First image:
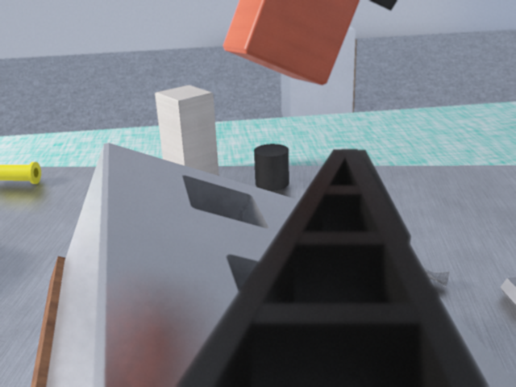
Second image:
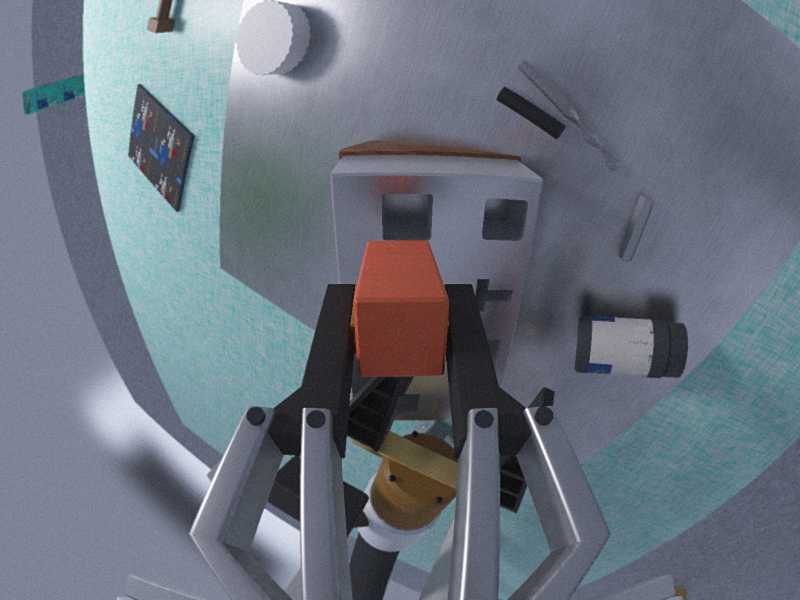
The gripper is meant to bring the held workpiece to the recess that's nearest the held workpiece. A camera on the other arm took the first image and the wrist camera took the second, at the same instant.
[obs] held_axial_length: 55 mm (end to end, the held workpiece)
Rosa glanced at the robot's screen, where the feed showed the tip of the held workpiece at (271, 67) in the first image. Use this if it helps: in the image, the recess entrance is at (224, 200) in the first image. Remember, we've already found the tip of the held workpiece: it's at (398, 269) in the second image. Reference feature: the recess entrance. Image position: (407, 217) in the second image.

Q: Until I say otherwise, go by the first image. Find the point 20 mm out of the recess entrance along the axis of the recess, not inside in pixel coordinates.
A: (248, 142)
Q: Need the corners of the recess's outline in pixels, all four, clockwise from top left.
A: (181, 174), (251, 194), (270, 229), (191, 207)
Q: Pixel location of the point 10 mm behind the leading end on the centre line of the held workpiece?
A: (285, 31)
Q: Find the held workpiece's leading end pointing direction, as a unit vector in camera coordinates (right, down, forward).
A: [-0.36, 0.92, 0.16]
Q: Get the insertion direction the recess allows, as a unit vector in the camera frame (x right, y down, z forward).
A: [-0.38, 0.87, 0.31]
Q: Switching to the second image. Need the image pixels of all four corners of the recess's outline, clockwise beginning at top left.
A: (381, 193), (433, 194), (431, 240), (382, 240)
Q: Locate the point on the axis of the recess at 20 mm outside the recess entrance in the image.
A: (408, 233)
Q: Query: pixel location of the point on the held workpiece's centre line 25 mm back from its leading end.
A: (399, 294)
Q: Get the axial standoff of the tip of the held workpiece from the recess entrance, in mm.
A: 43.3
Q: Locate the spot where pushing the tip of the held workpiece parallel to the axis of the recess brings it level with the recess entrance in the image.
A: (398, 228)
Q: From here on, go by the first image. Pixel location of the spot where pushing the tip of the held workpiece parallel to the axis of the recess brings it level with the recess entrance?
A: (214, 205)
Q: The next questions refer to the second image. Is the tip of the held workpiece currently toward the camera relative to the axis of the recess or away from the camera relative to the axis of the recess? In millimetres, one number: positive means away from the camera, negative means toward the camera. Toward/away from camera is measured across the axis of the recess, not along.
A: 5.7
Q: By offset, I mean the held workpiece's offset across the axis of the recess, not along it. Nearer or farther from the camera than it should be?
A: farther
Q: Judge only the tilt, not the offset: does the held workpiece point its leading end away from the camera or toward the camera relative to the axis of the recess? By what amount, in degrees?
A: 9° away
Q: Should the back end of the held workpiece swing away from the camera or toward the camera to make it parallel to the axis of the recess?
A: Away
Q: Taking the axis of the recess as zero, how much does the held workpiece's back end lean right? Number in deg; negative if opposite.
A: 1
